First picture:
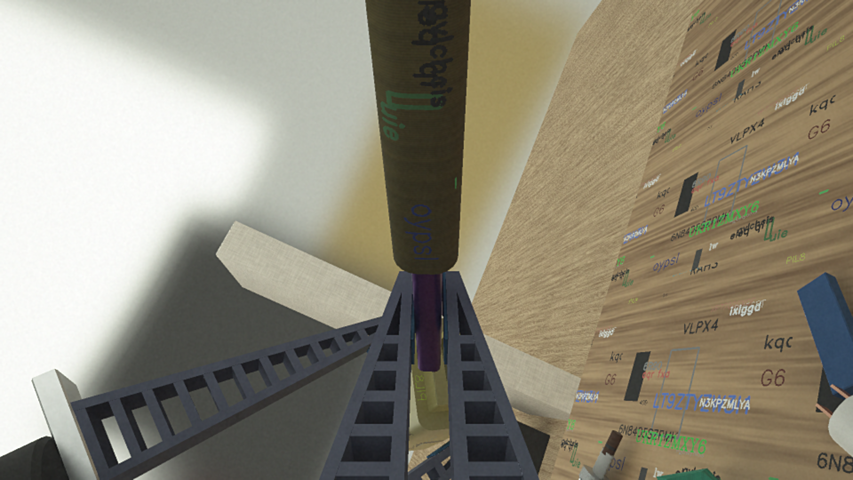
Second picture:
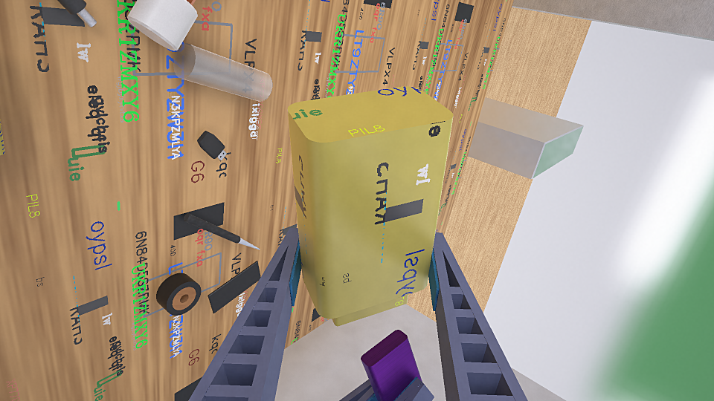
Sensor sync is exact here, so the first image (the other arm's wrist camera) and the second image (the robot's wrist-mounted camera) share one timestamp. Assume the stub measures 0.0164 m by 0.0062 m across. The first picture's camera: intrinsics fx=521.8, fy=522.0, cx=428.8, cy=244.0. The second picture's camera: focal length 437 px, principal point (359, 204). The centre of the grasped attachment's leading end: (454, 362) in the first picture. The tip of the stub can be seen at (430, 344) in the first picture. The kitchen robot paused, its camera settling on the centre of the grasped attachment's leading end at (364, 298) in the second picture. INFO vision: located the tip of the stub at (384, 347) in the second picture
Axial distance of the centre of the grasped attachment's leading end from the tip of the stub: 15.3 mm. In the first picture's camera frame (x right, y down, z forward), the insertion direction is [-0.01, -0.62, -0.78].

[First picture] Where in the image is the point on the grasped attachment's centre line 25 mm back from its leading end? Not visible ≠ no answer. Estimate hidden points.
(430, 382)

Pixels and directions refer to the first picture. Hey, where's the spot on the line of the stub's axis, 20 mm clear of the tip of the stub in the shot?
(431, 374)

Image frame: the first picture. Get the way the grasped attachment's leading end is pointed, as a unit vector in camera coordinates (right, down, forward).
[0.28, -0.46, -0.84]

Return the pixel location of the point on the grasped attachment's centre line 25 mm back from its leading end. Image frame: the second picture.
(365, 239)

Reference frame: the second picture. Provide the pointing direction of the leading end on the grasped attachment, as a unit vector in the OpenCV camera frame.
[-0.01, 0.81, 0.59]

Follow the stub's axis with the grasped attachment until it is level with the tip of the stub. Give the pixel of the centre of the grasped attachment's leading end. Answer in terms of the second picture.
(376, 333)

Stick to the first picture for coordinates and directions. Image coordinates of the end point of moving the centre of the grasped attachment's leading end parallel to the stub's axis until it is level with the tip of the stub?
(455, 338)

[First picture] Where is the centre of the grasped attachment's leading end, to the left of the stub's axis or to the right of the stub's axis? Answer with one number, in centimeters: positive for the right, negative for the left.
0.70

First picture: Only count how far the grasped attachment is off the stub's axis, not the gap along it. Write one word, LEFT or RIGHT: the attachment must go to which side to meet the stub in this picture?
LEFT

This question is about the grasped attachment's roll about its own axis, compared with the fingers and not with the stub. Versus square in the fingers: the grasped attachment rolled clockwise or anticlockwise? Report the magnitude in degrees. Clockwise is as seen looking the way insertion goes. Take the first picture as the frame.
25° anticlockwise

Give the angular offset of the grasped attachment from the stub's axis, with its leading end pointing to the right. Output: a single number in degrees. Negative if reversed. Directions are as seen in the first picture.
17

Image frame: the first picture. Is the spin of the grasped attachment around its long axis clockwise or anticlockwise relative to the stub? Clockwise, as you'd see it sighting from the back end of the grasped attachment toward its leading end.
Clockwise

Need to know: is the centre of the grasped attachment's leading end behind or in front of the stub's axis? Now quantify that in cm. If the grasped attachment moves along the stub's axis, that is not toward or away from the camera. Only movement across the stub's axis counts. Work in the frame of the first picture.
0.19 cm behind

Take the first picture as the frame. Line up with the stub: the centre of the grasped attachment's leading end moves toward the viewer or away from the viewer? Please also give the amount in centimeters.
0.19 cm toward

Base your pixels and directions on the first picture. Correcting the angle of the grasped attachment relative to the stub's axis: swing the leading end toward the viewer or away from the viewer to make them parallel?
Away

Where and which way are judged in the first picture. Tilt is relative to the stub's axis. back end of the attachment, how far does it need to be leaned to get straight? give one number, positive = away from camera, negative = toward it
-9°

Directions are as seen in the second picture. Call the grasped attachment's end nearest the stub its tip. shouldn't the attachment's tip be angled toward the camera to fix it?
yes

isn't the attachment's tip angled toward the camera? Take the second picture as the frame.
no

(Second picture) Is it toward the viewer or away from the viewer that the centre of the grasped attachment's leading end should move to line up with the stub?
Toward
